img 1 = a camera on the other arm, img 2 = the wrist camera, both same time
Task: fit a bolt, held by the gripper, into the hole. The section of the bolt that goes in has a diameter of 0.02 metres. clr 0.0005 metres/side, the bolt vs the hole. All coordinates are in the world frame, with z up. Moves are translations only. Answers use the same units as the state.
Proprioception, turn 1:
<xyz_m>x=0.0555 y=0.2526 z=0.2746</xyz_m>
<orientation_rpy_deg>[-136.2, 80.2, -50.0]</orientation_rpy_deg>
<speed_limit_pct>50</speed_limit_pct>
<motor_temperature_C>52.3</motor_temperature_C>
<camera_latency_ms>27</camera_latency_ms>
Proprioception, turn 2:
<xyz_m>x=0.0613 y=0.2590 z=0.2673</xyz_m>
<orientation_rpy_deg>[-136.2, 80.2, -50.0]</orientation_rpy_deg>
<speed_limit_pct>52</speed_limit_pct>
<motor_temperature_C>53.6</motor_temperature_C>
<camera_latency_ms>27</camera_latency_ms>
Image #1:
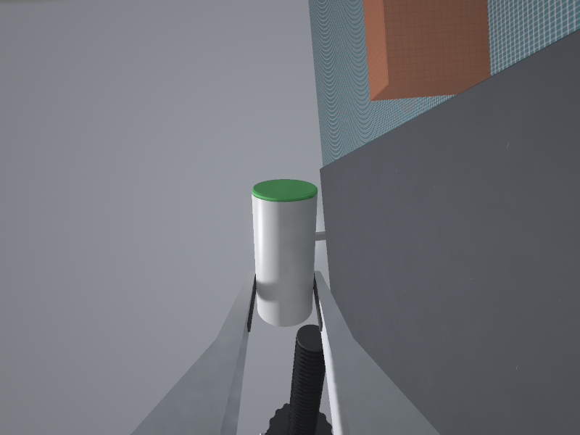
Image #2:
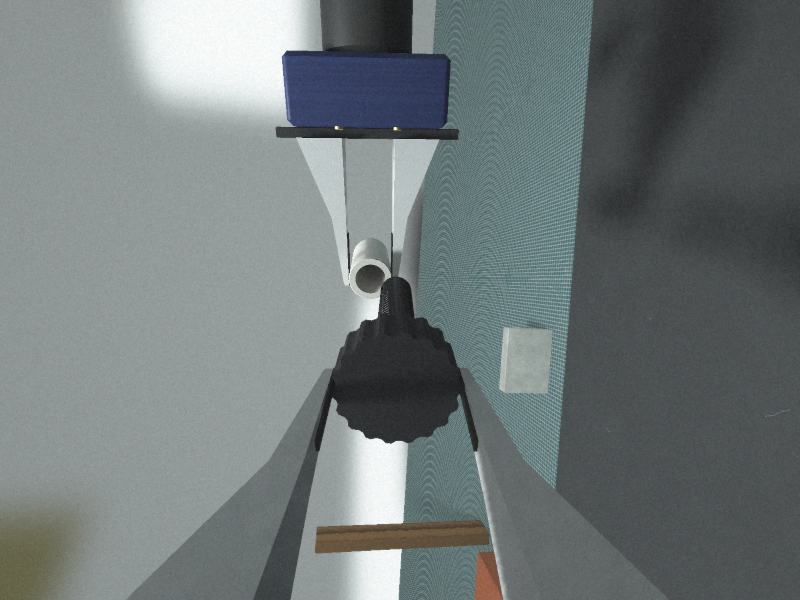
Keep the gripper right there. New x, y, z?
x=0.0613 y=0.2590 z=0.2673

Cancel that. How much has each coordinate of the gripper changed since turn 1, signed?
x=0.0058 y=0.0064 z=-0.0073

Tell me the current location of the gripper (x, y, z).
x=0.0613 y=0.2590 z=0.2673
